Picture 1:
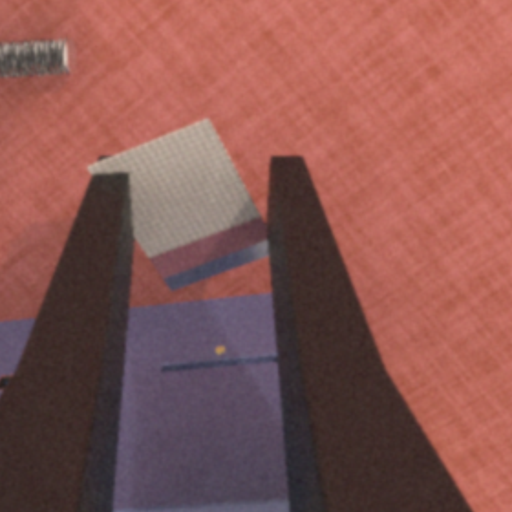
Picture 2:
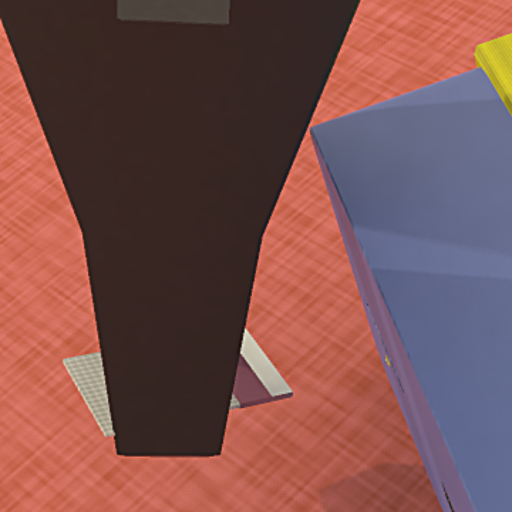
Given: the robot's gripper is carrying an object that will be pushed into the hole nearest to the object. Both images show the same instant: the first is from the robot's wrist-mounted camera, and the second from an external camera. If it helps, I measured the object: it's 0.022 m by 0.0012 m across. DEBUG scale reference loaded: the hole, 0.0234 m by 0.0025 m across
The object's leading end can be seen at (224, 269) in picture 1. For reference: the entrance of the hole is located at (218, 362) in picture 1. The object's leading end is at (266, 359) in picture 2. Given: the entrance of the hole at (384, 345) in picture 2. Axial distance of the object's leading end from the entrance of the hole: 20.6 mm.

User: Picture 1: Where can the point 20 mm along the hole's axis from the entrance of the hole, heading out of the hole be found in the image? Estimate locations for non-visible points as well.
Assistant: (199, 271)

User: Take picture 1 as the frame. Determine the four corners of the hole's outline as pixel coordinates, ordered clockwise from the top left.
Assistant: (162, 364), (276, 353), (276, 360), (160, 371)

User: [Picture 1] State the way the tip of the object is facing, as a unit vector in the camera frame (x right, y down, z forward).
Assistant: [0.39, 0.71, 0.59]

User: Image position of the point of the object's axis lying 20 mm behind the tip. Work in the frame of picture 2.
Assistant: (161, 381)

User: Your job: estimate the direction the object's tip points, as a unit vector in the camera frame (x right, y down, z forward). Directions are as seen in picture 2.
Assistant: [0.85, -0.12, 0.51]

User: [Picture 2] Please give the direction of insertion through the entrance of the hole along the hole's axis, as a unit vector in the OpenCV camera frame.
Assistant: [0.93, -0.34, 0.13]

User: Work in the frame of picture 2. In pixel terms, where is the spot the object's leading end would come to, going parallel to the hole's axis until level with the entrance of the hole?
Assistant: (373, 319)

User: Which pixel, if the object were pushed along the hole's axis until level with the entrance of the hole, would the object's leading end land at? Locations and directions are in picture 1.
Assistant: (243, 365)

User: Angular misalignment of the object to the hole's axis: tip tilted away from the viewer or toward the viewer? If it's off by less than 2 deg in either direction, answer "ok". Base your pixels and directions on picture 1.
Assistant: away

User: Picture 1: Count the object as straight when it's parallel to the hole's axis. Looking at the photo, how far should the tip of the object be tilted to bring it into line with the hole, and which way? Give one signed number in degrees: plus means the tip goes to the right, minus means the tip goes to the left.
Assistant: -15°

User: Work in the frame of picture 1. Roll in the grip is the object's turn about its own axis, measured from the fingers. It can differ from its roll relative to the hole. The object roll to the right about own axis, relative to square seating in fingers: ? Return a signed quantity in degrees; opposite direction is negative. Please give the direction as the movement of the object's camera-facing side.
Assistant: +6

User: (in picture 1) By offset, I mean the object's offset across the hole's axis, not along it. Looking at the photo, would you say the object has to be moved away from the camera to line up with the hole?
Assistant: Yes

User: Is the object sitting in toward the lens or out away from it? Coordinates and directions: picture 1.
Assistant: in

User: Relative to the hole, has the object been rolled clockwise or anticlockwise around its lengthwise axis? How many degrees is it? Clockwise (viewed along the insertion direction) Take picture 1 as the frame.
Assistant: 7 deg anticlockwise
